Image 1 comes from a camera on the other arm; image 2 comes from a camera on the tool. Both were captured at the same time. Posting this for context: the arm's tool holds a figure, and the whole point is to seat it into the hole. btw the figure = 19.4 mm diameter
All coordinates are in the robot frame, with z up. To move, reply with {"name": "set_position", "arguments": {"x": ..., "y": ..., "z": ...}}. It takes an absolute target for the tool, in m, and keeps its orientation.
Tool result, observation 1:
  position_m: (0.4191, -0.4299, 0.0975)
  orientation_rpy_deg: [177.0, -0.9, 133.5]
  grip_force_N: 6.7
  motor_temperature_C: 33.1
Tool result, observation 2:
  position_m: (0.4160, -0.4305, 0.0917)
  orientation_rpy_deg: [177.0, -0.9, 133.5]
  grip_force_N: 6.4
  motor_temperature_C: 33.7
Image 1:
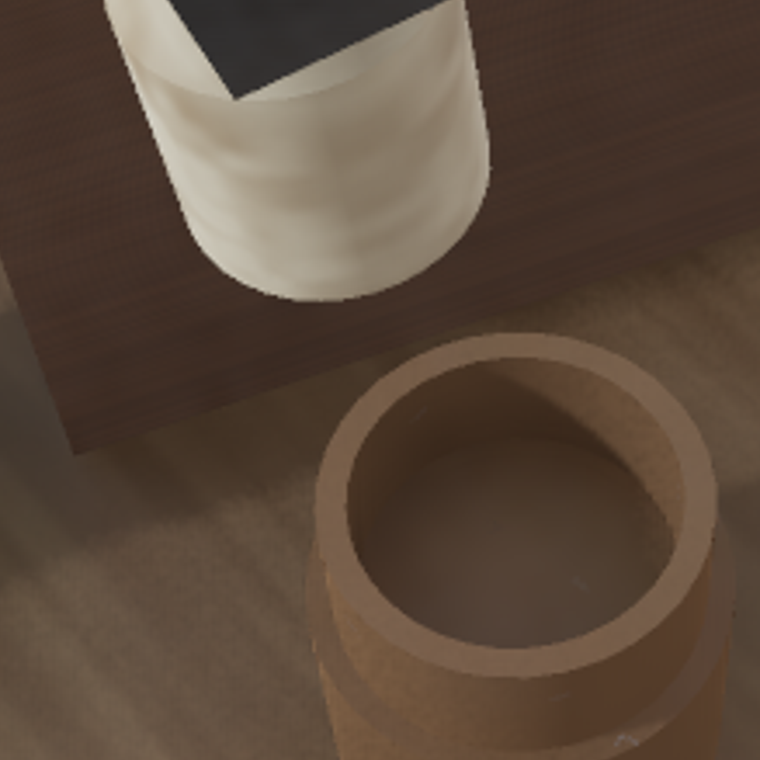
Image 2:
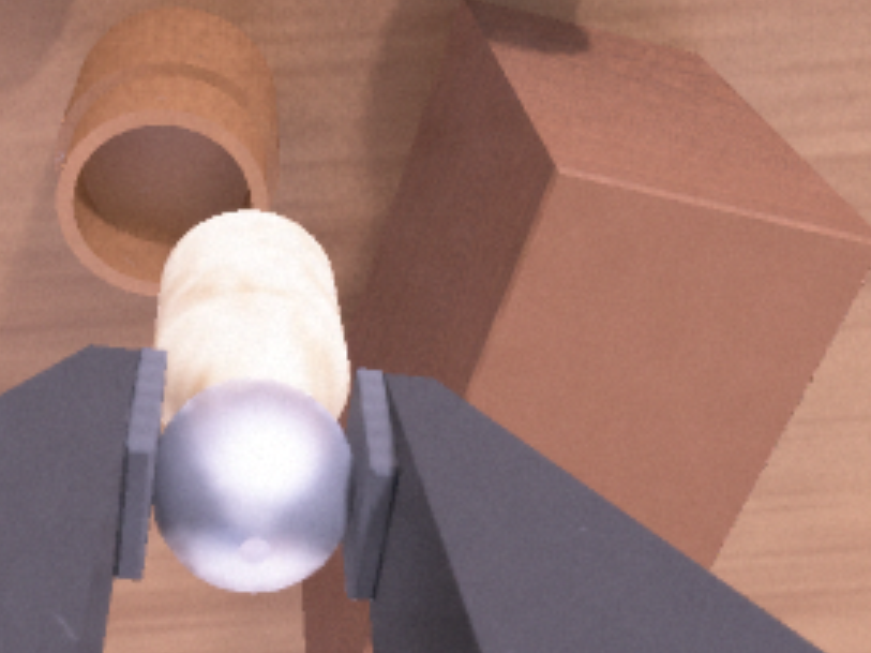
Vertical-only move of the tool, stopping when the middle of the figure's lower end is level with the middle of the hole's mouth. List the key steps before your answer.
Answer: Now at (0.4160, -0.4305, 0.0917)
Move by (0.0000, 0.0000, -0.0281)
x: 0.4160 + 0.0000 = 0.4160
y: -0.4305 + 0.0000 = -0.4305
z: 0.0917 - 0.0281 = 0.0636
=> {"name": "set_position", "arguments": {"x": 0.4160, "y": -0.4305, "z": 0.0636}}
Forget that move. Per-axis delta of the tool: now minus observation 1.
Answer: (-0.0031, -0.0006, -0.0058)
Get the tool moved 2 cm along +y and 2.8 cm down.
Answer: {"name": "set_position", "arguments": {"x": 0.4160, "y": -0.4105, "z": 0.0637}}
